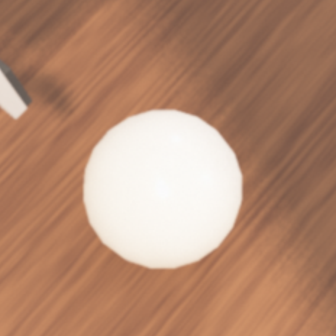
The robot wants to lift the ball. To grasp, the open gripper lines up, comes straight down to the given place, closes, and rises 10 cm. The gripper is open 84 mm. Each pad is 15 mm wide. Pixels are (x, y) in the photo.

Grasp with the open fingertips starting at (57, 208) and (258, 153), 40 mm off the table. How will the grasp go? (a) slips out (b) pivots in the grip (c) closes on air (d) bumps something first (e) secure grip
e
